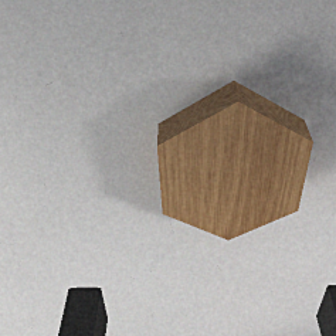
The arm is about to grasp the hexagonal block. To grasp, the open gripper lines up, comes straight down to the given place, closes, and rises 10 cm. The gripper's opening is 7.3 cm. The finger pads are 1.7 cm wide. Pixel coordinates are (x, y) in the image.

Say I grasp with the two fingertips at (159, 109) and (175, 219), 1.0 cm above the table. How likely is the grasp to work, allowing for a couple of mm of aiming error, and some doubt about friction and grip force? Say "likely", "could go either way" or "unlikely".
could go either way
